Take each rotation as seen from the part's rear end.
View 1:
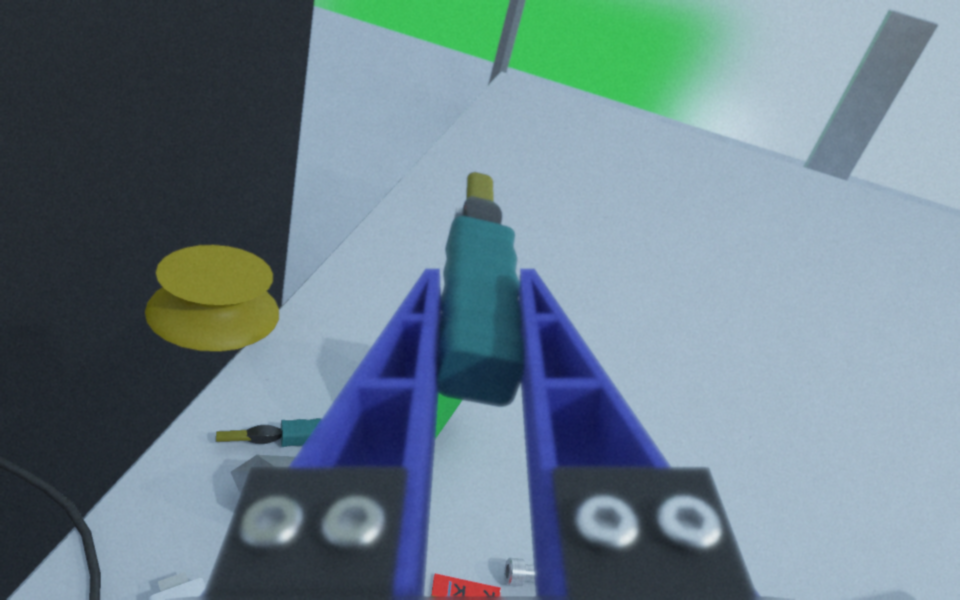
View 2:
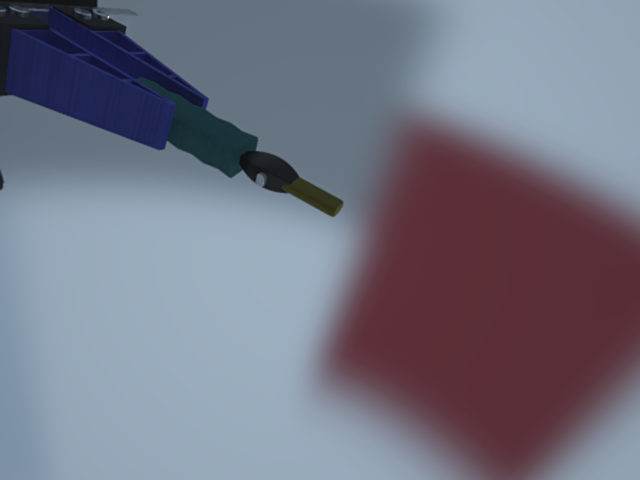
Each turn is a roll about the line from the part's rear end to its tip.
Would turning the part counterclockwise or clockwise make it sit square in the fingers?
counterclockwise
